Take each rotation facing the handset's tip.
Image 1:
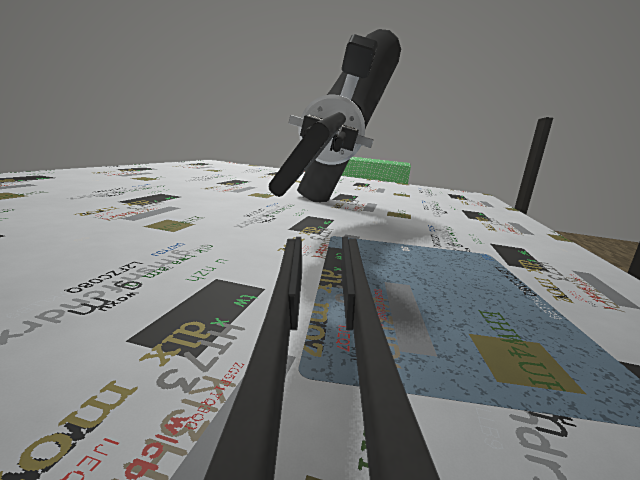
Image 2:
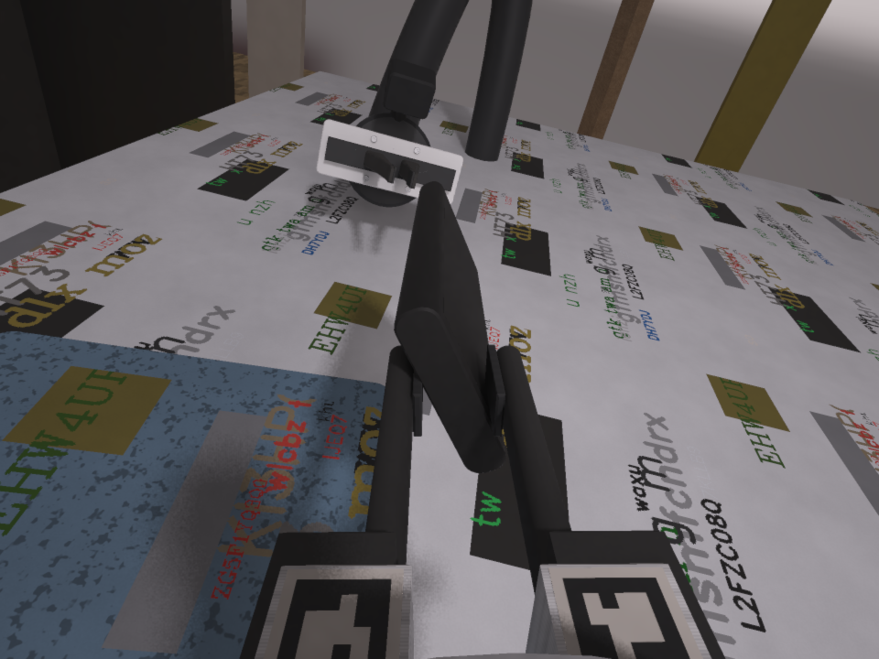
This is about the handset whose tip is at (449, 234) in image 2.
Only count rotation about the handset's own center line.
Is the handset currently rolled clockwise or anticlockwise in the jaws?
clockwise
